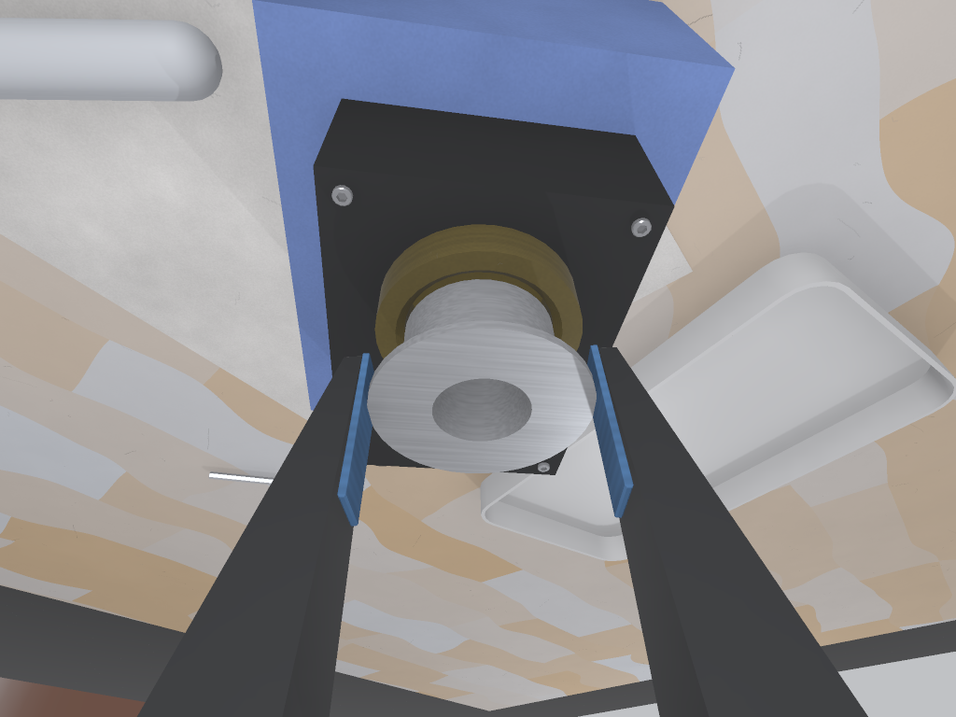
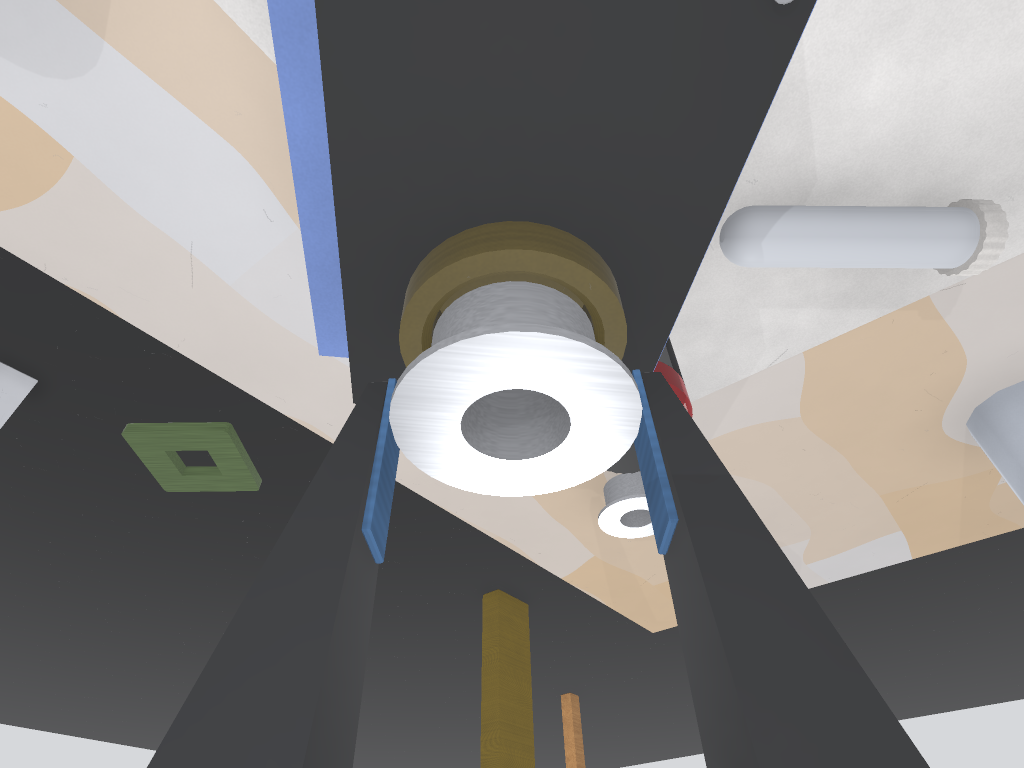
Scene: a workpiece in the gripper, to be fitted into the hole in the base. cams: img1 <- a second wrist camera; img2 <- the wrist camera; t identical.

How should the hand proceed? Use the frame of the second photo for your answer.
It's lined up and straight, so push it straight in.
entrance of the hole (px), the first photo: (479, 338)
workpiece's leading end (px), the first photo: (478, 338)
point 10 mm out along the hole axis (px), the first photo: (480, 369)
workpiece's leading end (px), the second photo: (513, 348)
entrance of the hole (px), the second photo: (513, 347)
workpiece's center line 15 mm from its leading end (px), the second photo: (514, 399)
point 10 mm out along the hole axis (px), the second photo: (514, 380)
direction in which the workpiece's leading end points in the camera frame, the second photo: [-0.01, -0.72, 0.70]
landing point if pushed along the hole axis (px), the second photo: (513, 347)
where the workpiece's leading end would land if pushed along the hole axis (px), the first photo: (478, 338)
